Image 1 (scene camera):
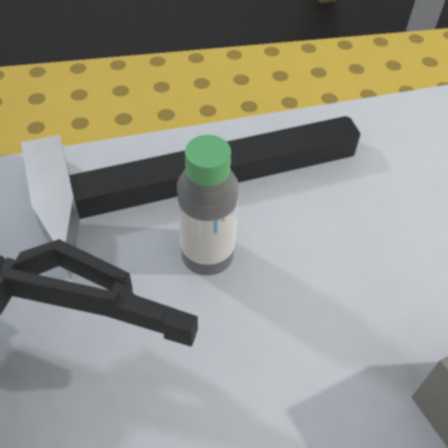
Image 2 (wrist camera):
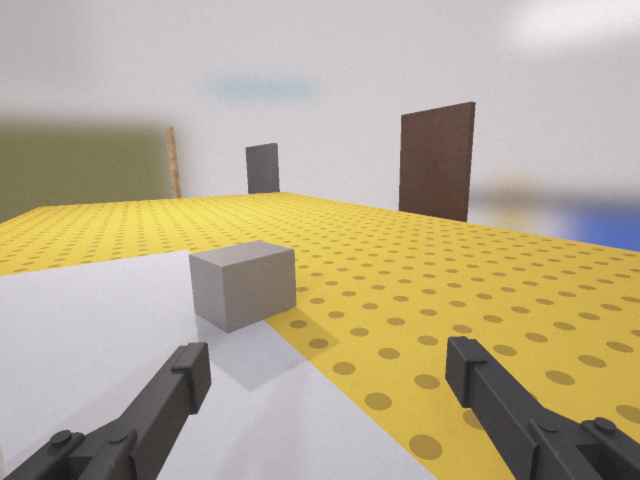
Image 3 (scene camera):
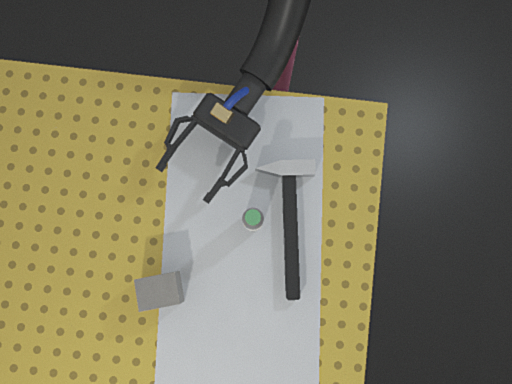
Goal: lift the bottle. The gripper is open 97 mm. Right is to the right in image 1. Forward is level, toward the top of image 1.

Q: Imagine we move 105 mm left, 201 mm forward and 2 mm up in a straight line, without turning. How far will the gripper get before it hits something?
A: All the way
